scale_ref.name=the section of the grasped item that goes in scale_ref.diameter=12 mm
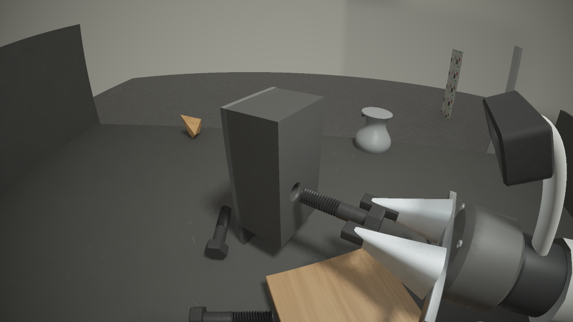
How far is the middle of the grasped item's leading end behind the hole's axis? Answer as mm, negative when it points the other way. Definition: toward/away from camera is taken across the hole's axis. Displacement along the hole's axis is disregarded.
0.0
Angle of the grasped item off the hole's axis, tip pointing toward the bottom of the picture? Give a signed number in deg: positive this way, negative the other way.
0
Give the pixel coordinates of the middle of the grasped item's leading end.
(302, 194)
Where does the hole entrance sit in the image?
(295, 191)
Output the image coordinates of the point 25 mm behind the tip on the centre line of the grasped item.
(334, 207)
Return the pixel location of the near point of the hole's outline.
(292, 190)
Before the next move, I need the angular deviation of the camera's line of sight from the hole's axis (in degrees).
66
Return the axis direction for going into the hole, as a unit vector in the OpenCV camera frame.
[-0.83, -0.29, 0.48]
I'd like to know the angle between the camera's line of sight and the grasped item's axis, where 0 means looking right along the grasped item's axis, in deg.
68
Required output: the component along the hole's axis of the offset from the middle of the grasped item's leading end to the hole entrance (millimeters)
6.1
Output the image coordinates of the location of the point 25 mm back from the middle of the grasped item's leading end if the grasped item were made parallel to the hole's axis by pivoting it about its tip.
(333, 207)
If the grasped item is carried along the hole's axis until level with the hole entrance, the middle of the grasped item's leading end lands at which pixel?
(295, 191)
